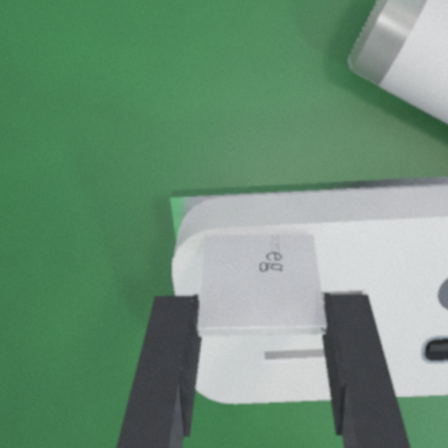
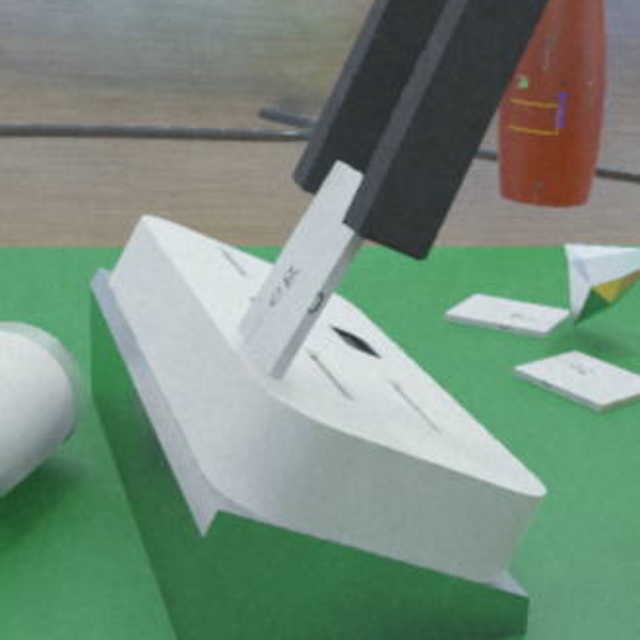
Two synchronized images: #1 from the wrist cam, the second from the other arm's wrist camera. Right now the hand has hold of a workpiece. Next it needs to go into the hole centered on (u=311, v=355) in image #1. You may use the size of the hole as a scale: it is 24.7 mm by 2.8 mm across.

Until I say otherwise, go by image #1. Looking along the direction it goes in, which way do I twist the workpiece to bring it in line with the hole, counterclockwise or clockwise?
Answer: Twist it 2° counterclockwise.

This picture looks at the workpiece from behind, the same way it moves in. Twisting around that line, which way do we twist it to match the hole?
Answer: Counterclockwise.

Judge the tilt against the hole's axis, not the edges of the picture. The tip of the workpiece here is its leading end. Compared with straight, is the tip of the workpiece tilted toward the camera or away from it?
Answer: The tip is tilted 4° toward the camera.

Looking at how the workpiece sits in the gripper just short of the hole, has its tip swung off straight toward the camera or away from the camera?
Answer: Its tip has swung 4° toward the camera.

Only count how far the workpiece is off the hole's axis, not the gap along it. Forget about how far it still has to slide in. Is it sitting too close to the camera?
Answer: Yes

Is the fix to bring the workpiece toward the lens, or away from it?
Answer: Away from the lens, 36.3 mm.

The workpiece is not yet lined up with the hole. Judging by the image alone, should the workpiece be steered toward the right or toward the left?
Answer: Toward the right
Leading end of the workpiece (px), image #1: (259, 238)
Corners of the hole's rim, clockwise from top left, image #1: (264, 353), (360, 349), (359, 357), (264, 361)
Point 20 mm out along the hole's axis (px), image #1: (318, 409)
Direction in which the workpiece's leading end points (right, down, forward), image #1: [-0.01, -0.64, 0.77]
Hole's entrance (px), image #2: (418, 406)
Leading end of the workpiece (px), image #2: (256, 353)
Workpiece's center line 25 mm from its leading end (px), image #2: (340, 214)
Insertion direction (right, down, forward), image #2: [-0.46, 0.89, -0.01]
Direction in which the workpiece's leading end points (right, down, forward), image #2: [-0.51, 0.86, -0.04]
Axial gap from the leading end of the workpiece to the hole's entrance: 1.4 mm
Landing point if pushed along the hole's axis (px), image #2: (252, 361)
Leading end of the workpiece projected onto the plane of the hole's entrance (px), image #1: (259, 235)
